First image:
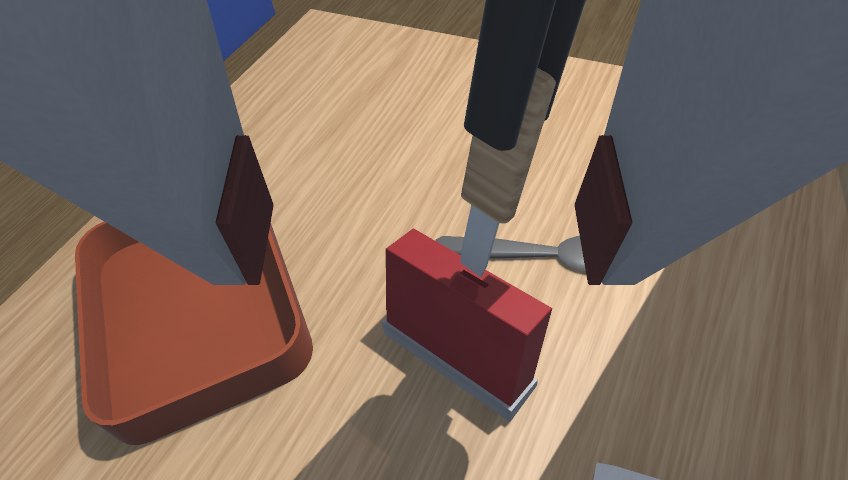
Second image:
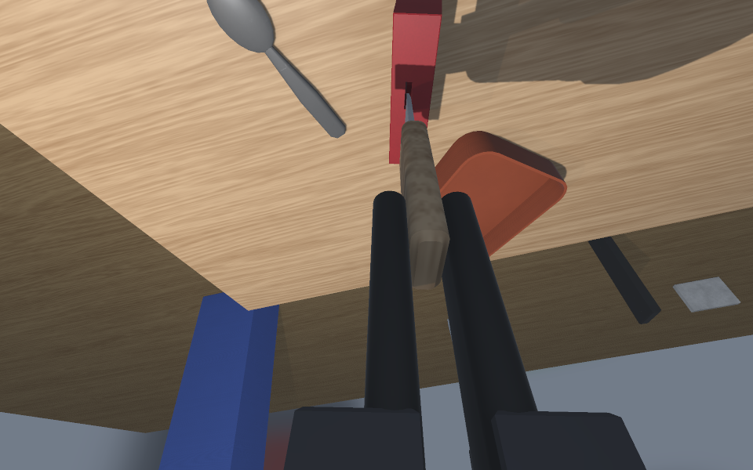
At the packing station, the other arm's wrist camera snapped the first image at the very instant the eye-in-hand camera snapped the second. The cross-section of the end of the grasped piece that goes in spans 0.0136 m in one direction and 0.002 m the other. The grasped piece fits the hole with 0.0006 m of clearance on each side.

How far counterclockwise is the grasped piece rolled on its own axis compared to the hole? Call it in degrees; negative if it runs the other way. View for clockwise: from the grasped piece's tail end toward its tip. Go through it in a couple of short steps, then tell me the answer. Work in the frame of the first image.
Across its tip, its midline runs from [461, 262] to [481, 276]
Matched to the hole, that would run from [461, 262] to [481, 276]
So it's rolled about 0°
Answer: 0
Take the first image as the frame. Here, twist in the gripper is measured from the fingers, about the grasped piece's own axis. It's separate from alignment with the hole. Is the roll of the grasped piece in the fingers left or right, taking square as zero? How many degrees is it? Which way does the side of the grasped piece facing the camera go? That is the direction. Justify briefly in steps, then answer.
Across its tip, its midline runs from [461, 262] to [481, 276]
Square in the fingers, that would run from [461, 262] to [481, 276]
So it's rolled about 0°
Answer: 0 deg
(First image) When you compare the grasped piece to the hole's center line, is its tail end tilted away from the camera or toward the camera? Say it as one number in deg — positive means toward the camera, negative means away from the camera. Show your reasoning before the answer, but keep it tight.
If it were straight, the grasped piece would be seen about 46° from end-on
It's seen about 37° from end-on
Its tail end leans 46 - 37 = 9° toward the camera, so its tip points away from the camera
Answer: 9
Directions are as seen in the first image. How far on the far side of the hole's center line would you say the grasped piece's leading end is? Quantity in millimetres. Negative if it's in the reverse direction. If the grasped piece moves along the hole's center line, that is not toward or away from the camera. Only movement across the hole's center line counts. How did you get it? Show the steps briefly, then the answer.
The first image: tip at [471, 269], hole at [474, 278]
The second image: tip at [407, 104], hole at [407, 96]
Let g be the gap along the axis, d the offset away from the first image's camera, and s the offset to the right in the first image
s ≈ -1.9 mm
In the first image it looks 4.1 mm out along the axis: 0.71 g + 0.71 d = 4.1
In the second image it looks 0.1 mm across the axis (right is positive): -0.83 d - 0.55 s = 0.1
Solving: g = 4.6 mm, d = 1.1 mm
Answer: 1.1
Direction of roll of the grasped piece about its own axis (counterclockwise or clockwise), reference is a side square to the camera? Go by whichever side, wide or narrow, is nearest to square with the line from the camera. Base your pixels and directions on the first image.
Clockwise
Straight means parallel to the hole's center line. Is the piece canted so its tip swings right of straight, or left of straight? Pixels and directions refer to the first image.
Left
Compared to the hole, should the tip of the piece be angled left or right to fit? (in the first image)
Right.
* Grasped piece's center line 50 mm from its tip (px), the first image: [489, 197]
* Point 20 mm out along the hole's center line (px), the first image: [478, 247]
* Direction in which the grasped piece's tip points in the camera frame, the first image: [-0.08, 0.62, 0.78]
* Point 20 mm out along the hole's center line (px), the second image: [405, 117]
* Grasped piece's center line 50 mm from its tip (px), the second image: [413, 153]
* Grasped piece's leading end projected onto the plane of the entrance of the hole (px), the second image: [407, 100]
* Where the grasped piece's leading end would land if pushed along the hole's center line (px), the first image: [470, 276]
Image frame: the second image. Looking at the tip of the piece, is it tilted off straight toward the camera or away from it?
Away
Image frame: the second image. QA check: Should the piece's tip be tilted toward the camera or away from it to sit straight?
The tip should be tilted 9° toward the camera.
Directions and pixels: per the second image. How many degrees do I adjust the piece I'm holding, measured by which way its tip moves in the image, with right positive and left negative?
5°
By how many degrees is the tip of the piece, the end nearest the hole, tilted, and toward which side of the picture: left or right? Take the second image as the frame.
5° to the left
